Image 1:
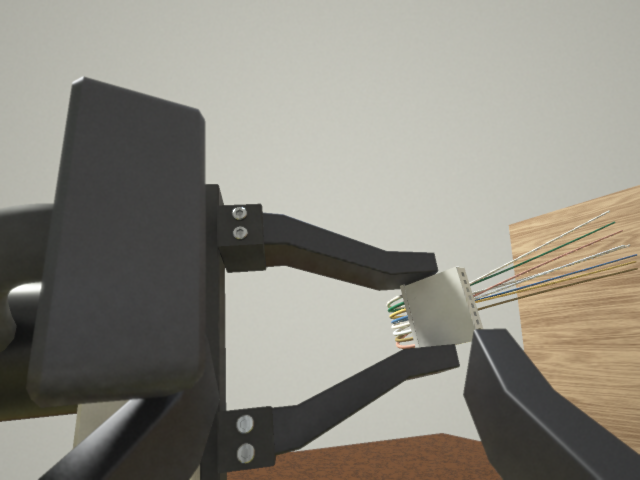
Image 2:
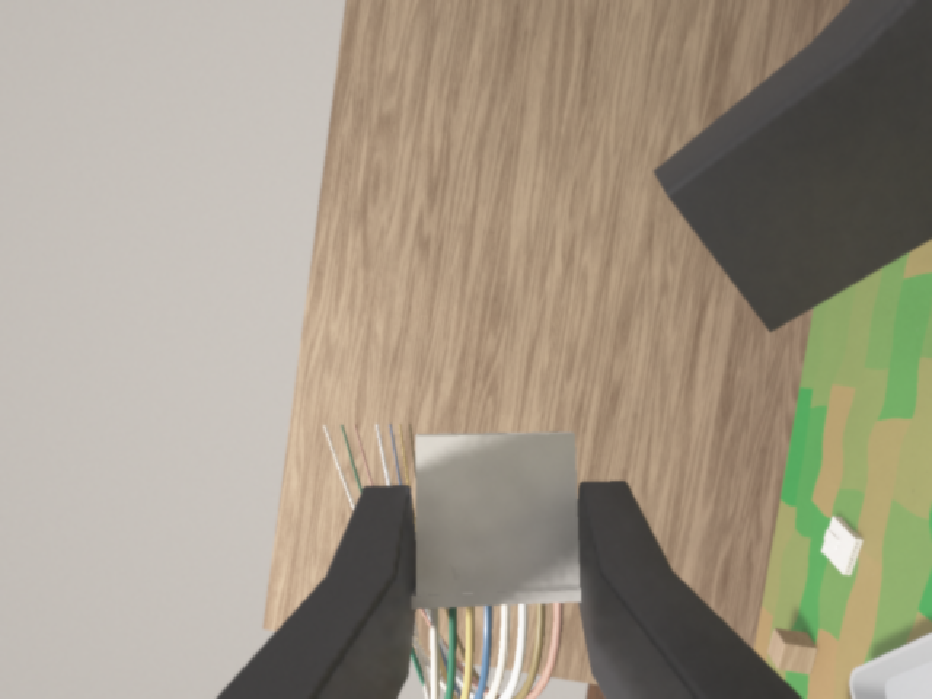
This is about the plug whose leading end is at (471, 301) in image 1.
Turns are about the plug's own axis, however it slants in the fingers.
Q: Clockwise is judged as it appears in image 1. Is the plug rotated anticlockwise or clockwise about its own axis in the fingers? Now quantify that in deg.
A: 7° anticlockwise
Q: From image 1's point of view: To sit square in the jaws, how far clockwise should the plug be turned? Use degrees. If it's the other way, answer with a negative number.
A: 7
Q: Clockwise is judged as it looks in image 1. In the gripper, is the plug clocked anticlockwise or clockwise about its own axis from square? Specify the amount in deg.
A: 7° anticlockwise
